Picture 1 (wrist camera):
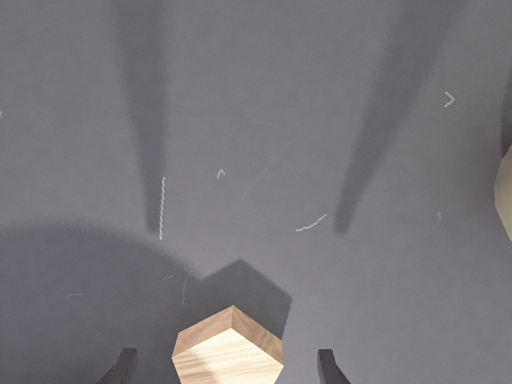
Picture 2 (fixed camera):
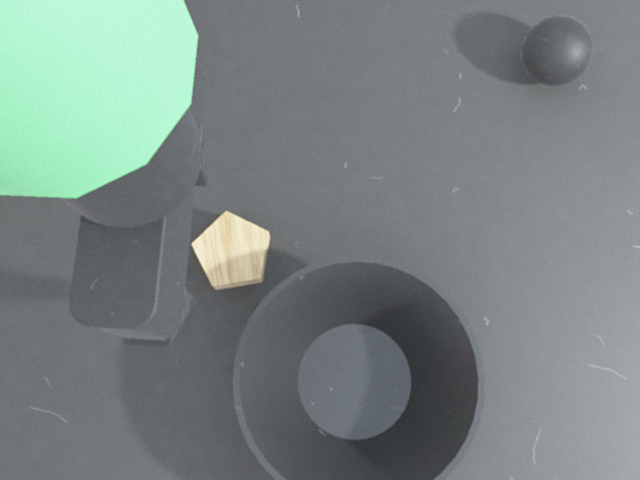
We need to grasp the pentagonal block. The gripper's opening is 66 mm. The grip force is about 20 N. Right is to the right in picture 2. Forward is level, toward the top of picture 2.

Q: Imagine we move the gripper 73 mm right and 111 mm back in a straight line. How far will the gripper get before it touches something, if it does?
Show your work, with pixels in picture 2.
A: Path of the gripper's tip: (194, 241) to (320, 440)
Height above the table: 26 mm to 26 mm
After 45 mm, a finger hits the bowl at (233, 381).
Answer: About 45 mm
